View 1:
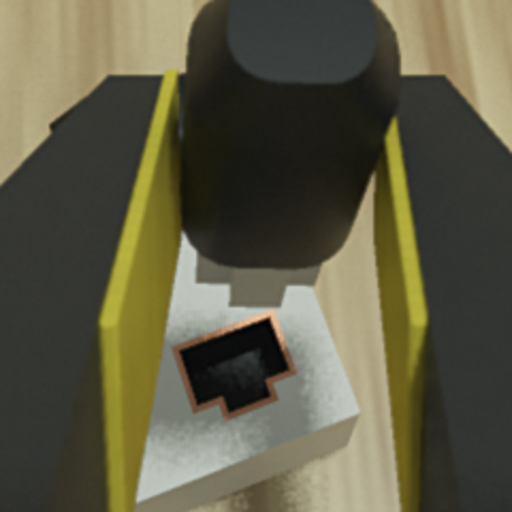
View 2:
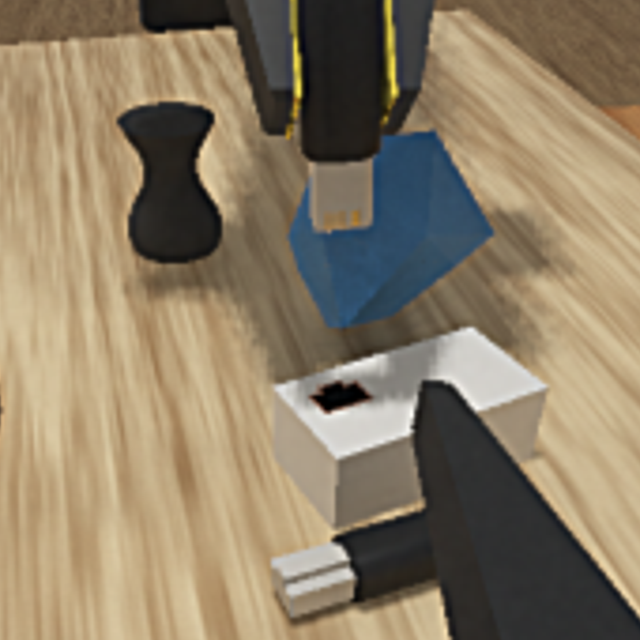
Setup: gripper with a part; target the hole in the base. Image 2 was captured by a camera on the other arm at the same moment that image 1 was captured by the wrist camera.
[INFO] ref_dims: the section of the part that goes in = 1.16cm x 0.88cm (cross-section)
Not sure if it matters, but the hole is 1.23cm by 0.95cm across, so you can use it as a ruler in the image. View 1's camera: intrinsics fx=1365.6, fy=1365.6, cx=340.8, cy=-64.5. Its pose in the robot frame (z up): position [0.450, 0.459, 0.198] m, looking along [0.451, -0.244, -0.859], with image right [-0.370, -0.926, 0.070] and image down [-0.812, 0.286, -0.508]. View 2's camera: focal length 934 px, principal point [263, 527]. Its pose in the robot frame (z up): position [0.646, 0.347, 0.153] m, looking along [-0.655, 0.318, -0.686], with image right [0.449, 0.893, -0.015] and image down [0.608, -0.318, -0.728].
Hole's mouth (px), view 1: [234, 360]
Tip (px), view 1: [255, 252]
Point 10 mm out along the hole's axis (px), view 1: [234, 340]
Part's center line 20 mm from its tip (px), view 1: [270, 178]
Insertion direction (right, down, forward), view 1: [-0.07, 0.51, 0.86]
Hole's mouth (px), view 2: [341, 397]
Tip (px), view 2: [340, 222]
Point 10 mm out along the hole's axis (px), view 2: [343, 362]
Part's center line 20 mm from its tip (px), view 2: [340, 124]
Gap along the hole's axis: 0.0441 m
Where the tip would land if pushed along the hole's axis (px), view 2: [333, 397]
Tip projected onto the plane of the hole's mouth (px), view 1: [250, 360]

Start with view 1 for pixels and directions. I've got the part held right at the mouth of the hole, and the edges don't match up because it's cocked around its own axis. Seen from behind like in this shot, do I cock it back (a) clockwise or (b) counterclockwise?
b

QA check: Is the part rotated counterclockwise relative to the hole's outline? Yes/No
No

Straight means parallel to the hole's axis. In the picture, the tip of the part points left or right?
left

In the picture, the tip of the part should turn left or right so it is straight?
right

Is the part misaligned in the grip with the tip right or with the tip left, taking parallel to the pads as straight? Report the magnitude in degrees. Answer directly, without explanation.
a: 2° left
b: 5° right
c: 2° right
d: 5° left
d
